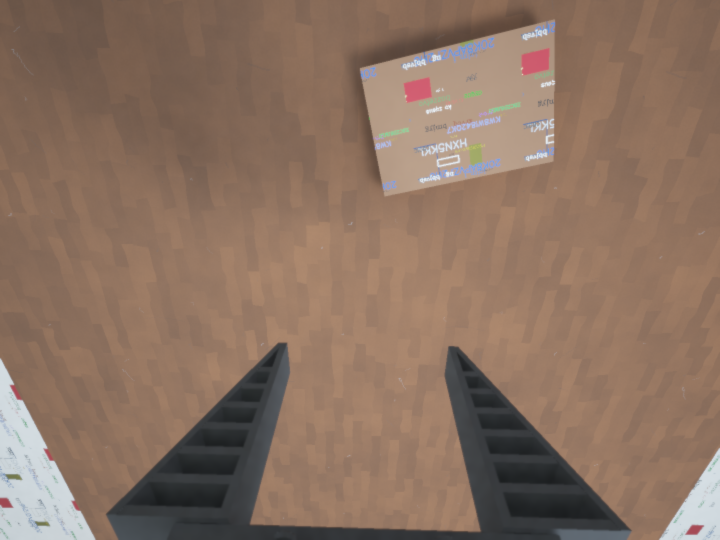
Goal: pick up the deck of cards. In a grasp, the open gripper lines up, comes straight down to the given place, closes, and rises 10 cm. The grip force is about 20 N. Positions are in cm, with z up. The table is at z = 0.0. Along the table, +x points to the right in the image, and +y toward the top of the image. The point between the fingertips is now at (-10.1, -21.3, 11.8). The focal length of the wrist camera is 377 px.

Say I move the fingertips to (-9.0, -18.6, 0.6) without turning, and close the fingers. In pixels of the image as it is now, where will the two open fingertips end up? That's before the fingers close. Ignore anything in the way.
(336, 206) and (436, 208)

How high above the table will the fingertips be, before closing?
0.6 cm

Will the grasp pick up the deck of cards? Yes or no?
No

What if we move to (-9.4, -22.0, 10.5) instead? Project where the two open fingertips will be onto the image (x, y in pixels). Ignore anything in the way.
(312, 349) and (456, 352)

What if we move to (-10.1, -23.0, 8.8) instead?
(303, 343) and (432, 345)

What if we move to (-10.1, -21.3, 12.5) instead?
(285, 369) and (449, 373)

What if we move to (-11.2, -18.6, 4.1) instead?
(292, 225) and (406, 227)
